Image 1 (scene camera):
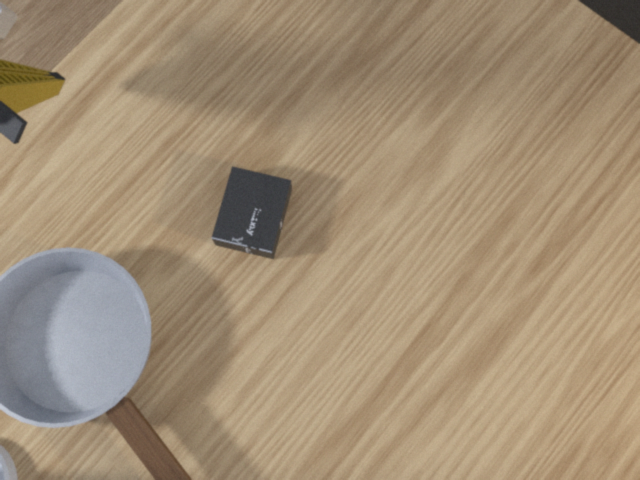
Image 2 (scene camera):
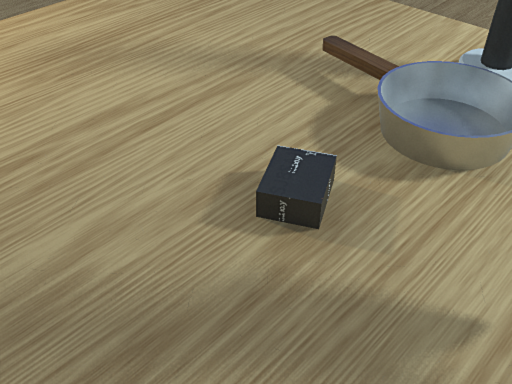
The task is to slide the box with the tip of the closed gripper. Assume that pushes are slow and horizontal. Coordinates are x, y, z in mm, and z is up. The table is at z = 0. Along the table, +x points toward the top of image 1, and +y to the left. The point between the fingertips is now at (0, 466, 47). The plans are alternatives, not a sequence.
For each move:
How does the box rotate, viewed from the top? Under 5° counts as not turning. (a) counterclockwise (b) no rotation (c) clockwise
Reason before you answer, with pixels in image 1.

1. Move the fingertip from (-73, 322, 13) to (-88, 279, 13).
Center of mass: (252, 213)
Path: (209, 168) to (253, 183)
Looking along the push, its line passes 29 mm left of the center of mass.
Pushing on the left turns it clockwise.
Answer: c

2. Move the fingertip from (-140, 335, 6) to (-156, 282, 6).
Center of mass: (252, 213)
Path: (194, 235) to (249, 251)
Looking along the push, its line passes 36 mm right of the center of mass.
Pushing on the right turns it counterclockwise.
Answer: a
